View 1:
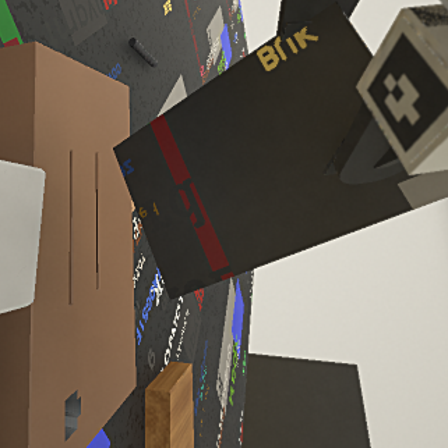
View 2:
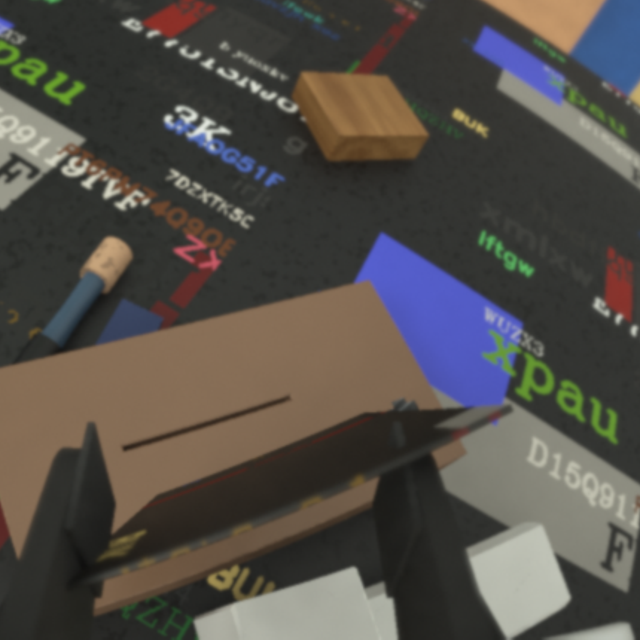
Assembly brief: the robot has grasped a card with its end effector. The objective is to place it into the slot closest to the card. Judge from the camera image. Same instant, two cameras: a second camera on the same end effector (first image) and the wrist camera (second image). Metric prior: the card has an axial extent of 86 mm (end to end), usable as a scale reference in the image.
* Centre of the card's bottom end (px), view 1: [139, 219]
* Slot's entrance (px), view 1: [71, 225]
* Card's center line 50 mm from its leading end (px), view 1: [263, 152]
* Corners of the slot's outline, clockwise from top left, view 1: [70, 153], [72, 153], [72, 301], [70, 302]
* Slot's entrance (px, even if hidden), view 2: [236, 479]
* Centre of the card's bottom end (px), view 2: [262, 456]
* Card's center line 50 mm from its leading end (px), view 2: [271, 477]
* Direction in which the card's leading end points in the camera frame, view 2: [0.00, 0.21, 0.98]
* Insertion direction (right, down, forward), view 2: [-0.26, 0.56, 0.79]
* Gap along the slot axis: 28.5 mm
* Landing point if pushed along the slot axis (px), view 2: [233, 488]
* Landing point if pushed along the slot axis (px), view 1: [68, 219]
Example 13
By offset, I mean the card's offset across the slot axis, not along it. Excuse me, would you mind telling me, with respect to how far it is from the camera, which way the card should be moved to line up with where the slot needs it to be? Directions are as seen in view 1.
Farther from the camera
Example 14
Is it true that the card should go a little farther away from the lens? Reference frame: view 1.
Yes
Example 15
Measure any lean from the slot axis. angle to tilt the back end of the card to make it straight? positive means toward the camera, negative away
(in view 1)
-18.8°
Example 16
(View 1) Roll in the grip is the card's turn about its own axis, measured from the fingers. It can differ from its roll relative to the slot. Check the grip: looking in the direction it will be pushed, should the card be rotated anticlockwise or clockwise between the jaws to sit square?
It should be rotated clockwise between the jaws.
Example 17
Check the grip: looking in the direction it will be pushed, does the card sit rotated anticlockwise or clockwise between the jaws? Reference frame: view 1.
It sits rotated anticlockwise between the jaws.
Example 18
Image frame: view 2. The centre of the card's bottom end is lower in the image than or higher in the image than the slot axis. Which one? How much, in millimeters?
Lower, 2.8 mm
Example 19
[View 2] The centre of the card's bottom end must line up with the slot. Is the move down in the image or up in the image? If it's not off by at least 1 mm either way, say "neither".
Up
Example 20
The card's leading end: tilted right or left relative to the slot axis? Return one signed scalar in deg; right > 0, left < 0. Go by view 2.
+13.9
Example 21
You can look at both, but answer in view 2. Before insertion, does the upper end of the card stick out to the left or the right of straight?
left
